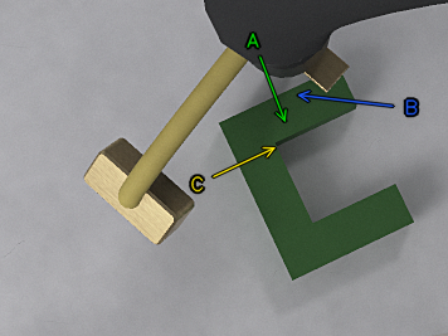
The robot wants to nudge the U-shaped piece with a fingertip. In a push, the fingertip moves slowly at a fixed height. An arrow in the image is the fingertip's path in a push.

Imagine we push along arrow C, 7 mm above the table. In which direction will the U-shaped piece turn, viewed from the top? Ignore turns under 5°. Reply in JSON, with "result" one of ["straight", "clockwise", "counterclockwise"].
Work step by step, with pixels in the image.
The push goes from [213, 176] to [274, 148].
In the image, it goes mostly right.
The center of mass is at [305, 178].
The push's line passes above the center of mass.
Pushing right, above the center of mass, turns it clockwise.
Answer: {"result": "clockwise"}
